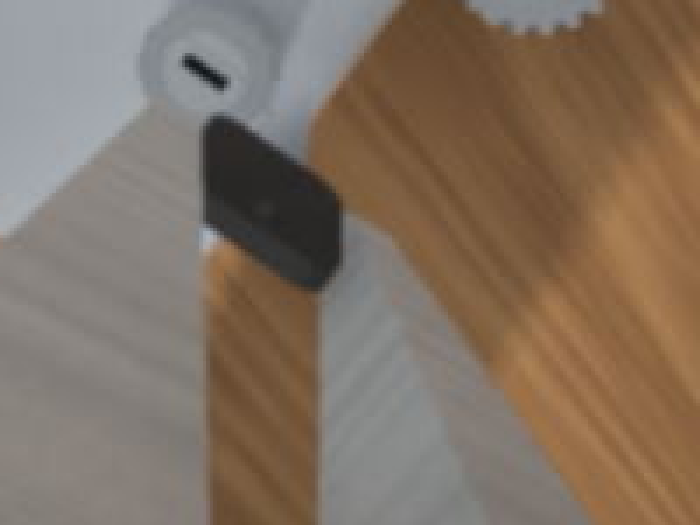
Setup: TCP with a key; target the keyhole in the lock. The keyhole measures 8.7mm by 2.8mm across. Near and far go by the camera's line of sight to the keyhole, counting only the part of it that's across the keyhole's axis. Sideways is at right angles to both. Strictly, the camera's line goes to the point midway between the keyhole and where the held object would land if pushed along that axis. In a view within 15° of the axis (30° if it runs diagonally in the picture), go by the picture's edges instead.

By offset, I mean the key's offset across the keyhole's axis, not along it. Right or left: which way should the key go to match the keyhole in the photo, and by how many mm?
Left, 13.5 mm
